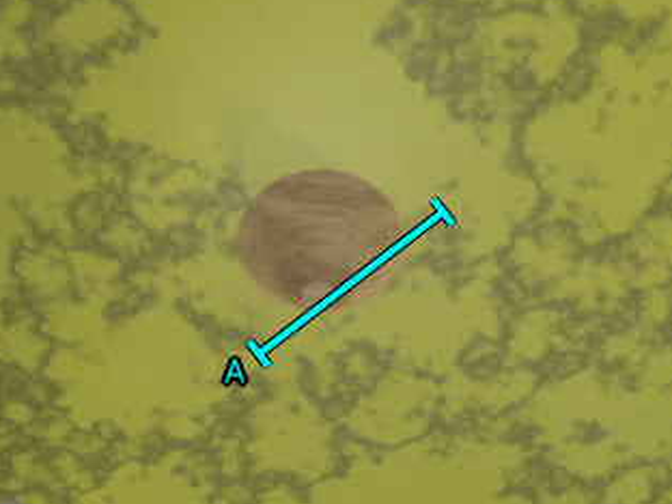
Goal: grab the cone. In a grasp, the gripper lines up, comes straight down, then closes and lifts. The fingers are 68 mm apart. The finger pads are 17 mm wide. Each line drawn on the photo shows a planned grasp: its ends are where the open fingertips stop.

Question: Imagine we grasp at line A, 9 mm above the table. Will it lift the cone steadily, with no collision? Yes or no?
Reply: No
